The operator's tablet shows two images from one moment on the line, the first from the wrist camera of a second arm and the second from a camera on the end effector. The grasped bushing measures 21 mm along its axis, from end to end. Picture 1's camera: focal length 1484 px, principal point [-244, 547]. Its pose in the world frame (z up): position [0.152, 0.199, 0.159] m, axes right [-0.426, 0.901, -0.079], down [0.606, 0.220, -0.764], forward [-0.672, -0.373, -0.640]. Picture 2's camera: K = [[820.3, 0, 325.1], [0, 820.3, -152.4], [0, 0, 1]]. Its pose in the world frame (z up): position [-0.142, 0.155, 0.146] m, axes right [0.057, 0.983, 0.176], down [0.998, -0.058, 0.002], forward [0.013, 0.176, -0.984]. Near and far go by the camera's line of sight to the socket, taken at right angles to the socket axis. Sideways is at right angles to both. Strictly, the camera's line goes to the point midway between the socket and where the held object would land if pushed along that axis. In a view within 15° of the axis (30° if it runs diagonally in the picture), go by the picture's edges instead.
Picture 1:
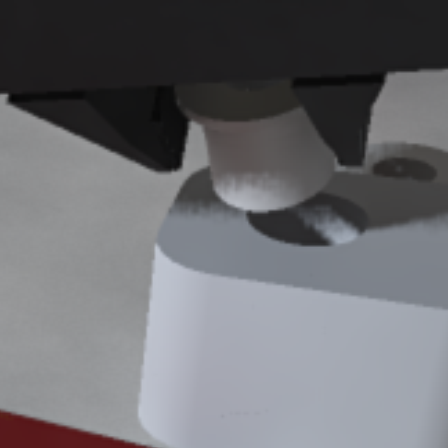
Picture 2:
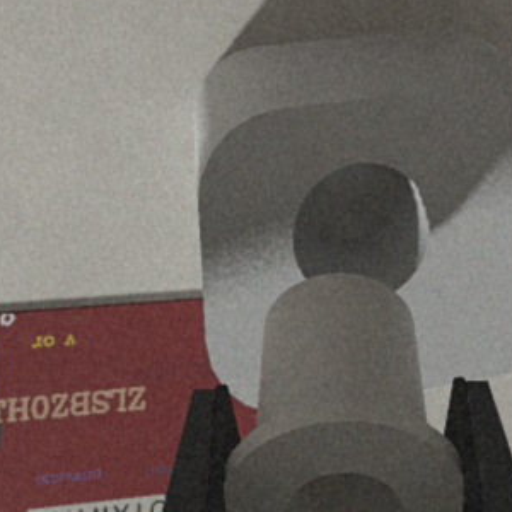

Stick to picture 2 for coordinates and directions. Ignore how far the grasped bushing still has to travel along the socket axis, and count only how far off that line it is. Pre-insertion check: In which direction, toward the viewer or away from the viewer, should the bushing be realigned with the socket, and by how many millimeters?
Toward the viewer, 4.5 mm
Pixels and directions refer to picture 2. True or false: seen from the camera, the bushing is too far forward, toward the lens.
False
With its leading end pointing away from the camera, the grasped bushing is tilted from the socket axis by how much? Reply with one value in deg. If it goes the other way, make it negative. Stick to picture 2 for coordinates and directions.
-14
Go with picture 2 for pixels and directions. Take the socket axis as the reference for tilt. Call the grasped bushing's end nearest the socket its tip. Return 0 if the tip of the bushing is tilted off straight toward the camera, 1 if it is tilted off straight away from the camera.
0
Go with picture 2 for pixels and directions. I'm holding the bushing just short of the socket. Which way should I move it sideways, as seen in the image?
Right.
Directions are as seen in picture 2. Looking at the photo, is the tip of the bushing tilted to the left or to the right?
To the right.
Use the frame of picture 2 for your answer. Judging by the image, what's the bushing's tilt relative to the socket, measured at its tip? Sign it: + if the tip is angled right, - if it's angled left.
15°
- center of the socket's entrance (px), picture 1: [307, 217]
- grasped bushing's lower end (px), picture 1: [273, 169]
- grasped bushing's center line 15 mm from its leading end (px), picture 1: [263, 95]
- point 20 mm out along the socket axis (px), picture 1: [327, 103]
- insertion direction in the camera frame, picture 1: [0.08, 0.76, 0.64]
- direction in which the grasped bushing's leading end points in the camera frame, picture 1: [0.36, 0.58, 0.74]
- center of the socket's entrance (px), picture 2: [362, 233]
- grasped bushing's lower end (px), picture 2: [339, 333]
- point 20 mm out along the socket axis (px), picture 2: [400, 314]
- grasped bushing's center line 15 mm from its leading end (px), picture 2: [342, 456]
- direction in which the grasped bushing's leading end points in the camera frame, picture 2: [-0.01, -0.31, 0.95]
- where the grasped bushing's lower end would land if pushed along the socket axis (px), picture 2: [323, 286]
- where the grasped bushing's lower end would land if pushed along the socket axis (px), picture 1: [263, 231]
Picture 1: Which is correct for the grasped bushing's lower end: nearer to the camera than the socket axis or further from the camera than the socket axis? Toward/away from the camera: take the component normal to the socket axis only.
nearer
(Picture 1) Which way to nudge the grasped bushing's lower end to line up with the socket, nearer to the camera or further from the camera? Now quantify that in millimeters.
further, 5.9 mm
